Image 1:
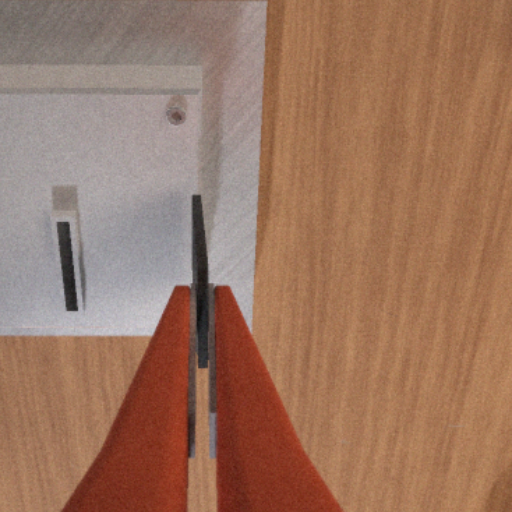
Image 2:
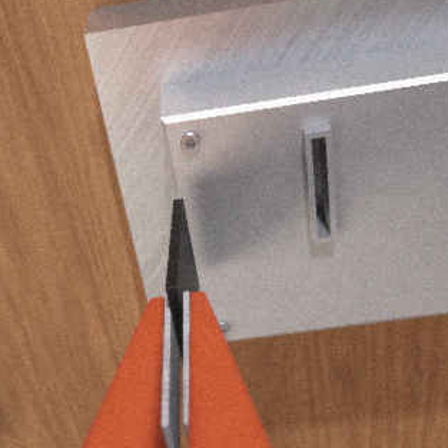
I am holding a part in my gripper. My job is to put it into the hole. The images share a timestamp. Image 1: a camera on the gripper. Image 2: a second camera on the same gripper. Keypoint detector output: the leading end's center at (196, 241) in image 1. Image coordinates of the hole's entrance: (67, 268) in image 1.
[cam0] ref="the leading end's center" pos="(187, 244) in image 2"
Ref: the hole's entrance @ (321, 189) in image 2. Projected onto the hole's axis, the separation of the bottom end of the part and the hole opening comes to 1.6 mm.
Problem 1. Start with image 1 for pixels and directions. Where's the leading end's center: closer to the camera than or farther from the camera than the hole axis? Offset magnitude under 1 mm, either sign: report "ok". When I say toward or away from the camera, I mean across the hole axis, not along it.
Closer
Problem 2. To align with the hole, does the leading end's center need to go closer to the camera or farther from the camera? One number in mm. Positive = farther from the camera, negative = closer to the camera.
13
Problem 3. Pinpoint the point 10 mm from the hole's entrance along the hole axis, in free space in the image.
(61, 290)
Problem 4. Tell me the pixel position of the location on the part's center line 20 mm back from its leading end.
(200, 288)
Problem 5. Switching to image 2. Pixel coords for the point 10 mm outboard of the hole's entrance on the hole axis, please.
(328, 214)
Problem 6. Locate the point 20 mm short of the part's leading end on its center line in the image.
(183, 299)
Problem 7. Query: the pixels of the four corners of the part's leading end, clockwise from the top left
(173, 199), (183, 198), (199, 286), (191, 287)
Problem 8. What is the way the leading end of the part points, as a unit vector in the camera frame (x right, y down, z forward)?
[0.04, -0.63, 0.78]
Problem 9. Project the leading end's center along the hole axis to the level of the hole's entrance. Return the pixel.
(187, 240)
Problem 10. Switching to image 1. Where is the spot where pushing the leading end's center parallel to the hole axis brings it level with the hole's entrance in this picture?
(196, 238)
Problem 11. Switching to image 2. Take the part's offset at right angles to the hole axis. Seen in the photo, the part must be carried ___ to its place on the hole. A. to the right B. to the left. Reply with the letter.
A
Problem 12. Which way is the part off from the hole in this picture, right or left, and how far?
Left, 31 mm
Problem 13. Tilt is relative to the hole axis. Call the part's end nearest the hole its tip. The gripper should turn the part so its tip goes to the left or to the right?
So the tip goes to the left.
